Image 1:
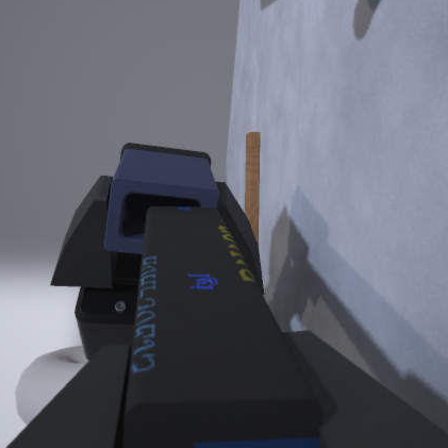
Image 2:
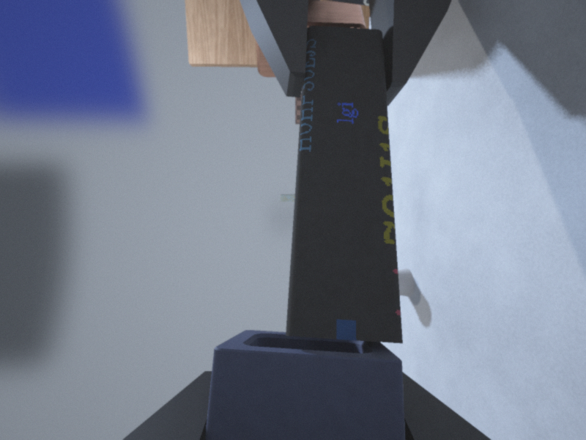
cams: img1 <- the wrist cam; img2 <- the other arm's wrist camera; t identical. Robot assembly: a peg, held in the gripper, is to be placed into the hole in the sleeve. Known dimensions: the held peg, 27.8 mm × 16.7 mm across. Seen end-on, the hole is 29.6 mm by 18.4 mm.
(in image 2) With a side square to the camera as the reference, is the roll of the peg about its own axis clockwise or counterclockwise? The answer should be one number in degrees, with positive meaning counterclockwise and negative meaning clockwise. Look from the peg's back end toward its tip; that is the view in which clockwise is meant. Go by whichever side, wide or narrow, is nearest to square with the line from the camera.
+10
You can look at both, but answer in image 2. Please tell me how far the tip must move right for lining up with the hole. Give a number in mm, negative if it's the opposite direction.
-8.3
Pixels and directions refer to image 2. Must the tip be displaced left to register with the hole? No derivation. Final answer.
yes
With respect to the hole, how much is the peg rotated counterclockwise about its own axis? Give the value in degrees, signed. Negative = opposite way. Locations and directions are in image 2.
+5
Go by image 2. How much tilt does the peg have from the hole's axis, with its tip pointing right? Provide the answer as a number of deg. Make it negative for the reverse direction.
0
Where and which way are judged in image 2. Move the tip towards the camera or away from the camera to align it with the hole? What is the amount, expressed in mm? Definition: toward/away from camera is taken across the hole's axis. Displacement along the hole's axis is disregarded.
1.4 mm away
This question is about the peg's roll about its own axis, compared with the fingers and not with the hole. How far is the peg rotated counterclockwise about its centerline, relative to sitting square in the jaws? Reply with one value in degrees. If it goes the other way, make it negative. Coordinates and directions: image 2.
-5
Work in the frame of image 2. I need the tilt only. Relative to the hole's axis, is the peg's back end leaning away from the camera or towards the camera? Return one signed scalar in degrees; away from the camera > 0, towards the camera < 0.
+7
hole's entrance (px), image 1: [161, 220]
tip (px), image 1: [182, 228]
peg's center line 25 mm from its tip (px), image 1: [186, 252]
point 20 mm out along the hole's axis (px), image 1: [160, 244]
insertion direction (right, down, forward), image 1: [-0.08, -0.19, 0.98]
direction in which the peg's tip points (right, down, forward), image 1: [-0.10, -0.07, 0.99]
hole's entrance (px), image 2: [307, 341]
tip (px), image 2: [339, 338]
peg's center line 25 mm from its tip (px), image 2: [340, 244]
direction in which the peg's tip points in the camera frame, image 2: [-0.06, 0.94, -0.35]
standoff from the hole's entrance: 1.6 mm
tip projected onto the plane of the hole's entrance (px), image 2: [339, 345]
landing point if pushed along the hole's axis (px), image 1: [182, 226]
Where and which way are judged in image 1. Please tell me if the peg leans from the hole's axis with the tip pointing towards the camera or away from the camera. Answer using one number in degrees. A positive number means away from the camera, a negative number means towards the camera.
+7
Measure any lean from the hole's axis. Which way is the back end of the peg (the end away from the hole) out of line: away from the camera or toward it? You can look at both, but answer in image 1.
Toward it
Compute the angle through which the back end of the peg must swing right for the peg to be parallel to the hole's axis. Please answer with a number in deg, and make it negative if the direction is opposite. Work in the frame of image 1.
-1
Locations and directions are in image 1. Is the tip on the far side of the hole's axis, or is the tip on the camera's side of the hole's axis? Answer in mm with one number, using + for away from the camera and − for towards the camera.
+2.8
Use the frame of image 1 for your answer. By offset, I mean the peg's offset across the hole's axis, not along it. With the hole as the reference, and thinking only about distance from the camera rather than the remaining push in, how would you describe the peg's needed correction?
Closer to the camera
